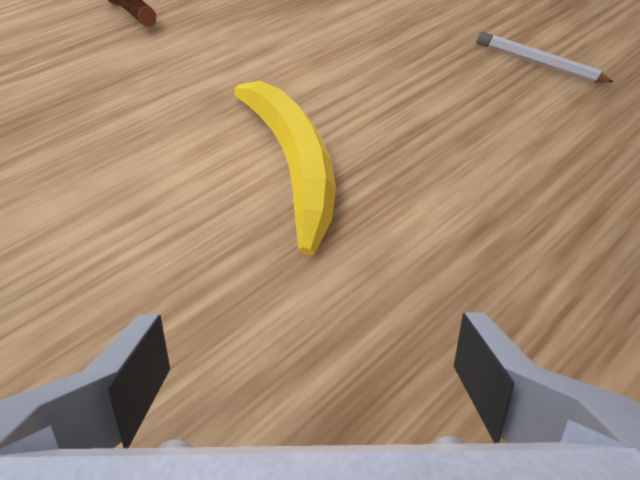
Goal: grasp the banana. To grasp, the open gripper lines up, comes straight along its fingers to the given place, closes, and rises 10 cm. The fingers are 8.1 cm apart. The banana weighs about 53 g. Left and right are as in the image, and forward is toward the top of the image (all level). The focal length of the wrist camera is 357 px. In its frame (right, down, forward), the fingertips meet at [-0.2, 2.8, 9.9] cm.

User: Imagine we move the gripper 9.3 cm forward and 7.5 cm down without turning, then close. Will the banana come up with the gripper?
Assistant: Yes.

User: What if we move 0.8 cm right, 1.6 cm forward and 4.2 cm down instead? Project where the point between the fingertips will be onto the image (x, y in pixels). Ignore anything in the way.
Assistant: [333, 326]

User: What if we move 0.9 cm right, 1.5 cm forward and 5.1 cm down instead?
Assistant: [334, 334]

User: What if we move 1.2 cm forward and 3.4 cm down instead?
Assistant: [313, 329]

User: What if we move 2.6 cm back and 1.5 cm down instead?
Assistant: [312, 446]

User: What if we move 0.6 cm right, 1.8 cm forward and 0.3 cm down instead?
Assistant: [331, 286]

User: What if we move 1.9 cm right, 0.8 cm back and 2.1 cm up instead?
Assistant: [399, 357]

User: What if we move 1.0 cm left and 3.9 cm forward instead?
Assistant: [282, 221]
